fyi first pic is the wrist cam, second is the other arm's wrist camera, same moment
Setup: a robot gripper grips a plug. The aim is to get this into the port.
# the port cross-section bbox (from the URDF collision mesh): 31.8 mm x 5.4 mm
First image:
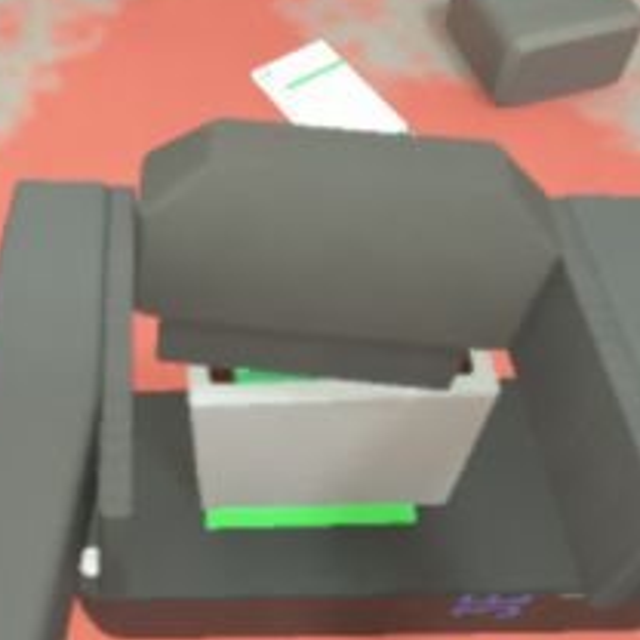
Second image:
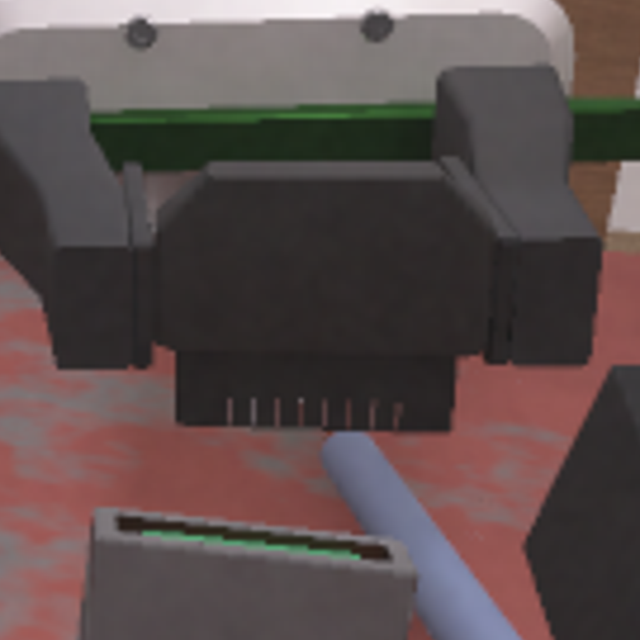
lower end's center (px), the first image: [300, 358]
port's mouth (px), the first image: [337, 359]
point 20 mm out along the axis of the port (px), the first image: [352, 272]
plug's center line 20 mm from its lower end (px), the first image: [334, 237]
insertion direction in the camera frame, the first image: [0.10, 0.61, 0.78]
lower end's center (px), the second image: [310, 421]
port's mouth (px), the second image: [252, 538]
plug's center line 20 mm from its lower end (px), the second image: [318, 262]
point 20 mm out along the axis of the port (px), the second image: [277, 376]
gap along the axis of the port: 13.0 mm
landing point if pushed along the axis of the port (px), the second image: [294, 523]
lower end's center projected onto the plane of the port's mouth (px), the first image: [295, 409]
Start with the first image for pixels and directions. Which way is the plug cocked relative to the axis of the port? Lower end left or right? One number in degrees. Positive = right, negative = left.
-5
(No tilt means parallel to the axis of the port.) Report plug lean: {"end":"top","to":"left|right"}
{"end":"top","to":"right"}
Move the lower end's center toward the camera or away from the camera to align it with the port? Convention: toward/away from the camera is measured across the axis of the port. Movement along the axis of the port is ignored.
away
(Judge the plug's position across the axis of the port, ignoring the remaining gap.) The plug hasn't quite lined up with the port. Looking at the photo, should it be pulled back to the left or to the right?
It should be pulled back to the right.
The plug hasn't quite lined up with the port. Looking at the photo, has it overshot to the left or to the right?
It has overshot to the left.
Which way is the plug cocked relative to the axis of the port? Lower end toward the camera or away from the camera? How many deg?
toward, 8°
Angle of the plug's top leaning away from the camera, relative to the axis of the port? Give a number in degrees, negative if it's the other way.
8
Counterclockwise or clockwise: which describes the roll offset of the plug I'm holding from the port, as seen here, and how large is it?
Clockwise, 5°.
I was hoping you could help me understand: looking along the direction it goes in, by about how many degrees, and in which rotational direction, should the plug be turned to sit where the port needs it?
5° counterclockwise
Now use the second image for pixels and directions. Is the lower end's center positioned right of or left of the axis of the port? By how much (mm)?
right, 4.5 mm
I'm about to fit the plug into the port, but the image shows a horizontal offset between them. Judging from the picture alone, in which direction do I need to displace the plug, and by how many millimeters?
Left, 4.5 mm.
